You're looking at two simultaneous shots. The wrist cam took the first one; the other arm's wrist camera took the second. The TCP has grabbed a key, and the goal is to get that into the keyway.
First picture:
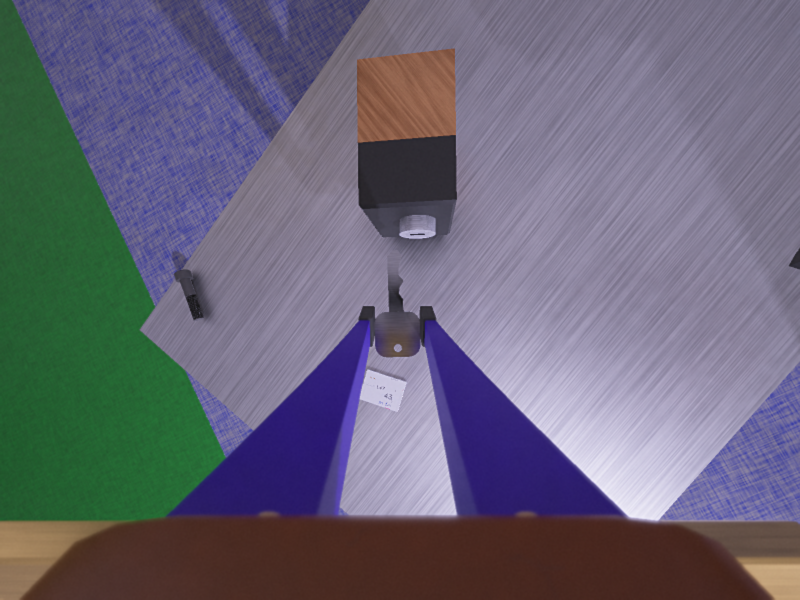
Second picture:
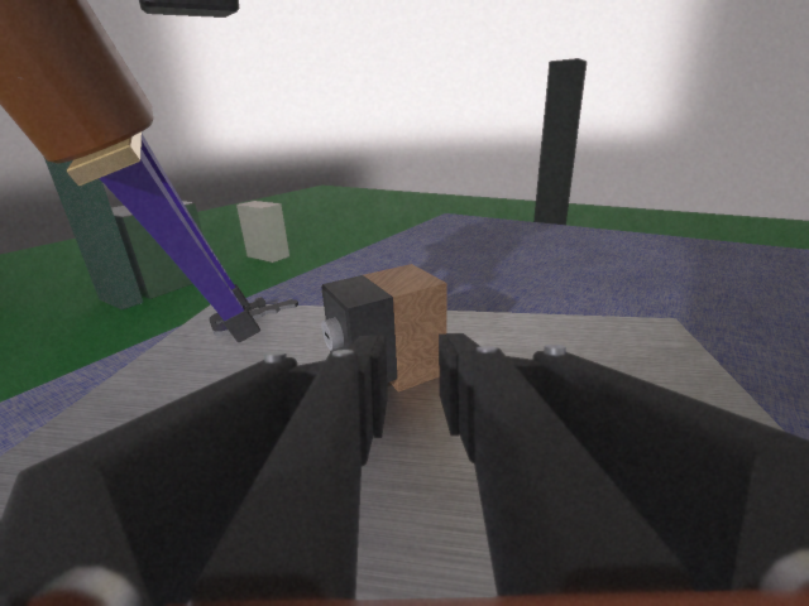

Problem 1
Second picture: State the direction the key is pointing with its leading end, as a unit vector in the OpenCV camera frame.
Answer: [0.86, -0.27, 0.42]
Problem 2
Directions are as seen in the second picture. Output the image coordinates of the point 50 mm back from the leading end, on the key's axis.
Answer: [220, 324]
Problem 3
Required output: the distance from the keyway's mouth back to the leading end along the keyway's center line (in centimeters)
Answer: 1.4 cm
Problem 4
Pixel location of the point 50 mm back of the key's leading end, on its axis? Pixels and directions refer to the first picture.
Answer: [397, 346]
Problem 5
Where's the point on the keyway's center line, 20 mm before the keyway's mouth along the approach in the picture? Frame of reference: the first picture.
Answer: [417, 267]
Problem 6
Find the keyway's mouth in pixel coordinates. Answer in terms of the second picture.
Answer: [327, 335]
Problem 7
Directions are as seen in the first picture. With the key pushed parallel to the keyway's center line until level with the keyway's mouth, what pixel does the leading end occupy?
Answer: [394, 223]
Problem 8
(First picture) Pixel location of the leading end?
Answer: [395, 250]
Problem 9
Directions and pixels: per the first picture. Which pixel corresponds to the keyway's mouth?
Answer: [417, 234]
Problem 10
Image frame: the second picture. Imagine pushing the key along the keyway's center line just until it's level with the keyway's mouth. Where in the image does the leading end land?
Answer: [317, 297]
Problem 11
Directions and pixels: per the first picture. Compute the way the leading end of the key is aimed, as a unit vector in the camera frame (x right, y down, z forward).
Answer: [-0.03, -1.00, -0.02]
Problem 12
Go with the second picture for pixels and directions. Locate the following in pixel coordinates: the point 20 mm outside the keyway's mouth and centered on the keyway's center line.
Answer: [298, 343]
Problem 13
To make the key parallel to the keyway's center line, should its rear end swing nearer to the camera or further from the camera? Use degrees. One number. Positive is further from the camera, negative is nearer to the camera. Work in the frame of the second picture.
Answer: 0
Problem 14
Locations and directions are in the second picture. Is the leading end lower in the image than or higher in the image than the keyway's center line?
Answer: higher
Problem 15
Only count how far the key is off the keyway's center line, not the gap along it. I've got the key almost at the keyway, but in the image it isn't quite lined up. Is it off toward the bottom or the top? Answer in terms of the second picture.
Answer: top
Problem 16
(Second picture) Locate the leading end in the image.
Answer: [297, 302]
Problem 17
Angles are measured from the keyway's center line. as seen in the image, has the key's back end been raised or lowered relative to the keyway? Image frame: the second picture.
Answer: it's been lowered.
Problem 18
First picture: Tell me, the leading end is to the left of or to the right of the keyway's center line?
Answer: left
